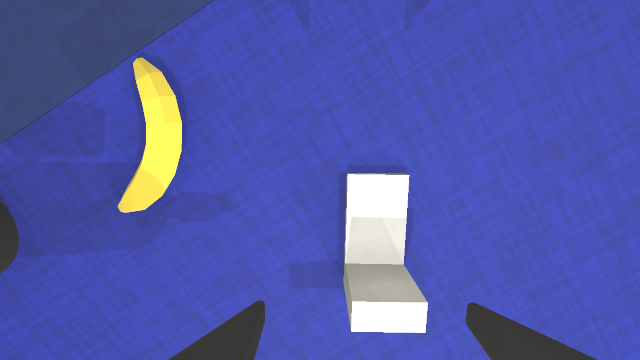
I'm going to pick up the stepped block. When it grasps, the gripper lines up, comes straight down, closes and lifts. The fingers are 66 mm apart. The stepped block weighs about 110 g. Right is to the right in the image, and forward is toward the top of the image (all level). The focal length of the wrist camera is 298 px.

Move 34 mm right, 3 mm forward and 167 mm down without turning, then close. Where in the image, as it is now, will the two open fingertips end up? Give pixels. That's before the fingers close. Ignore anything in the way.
[339, 196] and [414, 196]

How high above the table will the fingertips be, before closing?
5 mm

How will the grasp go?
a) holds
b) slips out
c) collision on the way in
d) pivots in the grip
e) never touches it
a

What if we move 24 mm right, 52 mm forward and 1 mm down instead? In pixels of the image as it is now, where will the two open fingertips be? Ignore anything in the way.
[339, 152] and [556, 155]

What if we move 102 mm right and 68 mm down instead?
[471, 238] and [591, 239]

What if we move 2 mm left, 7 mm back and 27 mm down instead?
[271, 289] and [428, 291]

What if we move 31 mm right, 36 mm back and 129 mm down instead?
[336, 255] and [421, 255]

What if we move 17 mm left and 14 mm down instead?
[226, 289] and [403, 291]

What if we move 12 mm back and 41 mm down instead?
[281, 282] and [422, 284]

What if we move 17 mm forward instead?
[263, 260] and [470, 263]
